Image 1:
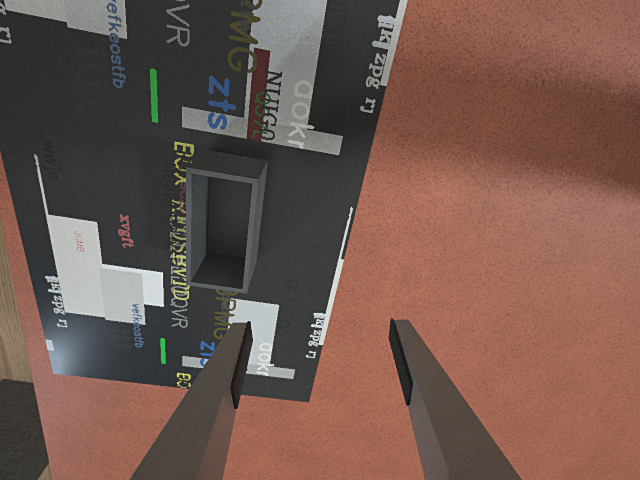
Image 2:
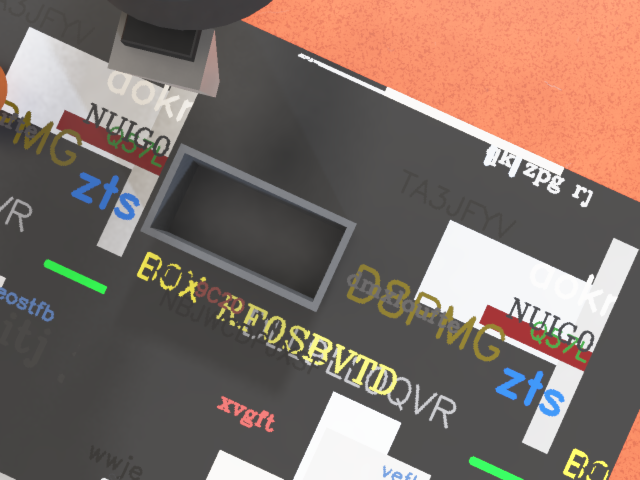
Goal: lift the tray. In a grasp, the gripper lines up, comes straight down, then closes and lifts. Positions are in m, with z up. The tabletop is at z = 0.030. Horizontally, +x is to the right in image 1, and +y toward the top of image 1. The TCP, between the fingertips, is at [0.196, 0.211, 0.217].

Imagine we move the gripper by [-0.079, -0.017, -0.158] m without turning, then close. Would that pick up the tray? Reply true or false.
true

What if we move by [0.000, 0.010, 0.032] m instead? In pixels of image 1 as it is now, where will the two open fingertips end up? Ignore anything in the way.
[234, 373] and [409, 370]

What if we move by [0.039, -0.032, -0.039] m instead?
[333, 326] and [437, 324]

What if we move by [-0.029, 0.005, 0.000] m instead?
[184, 322] and [324, 319]

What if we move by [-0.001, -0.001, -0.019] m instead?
[256, 304] and [379, 302]
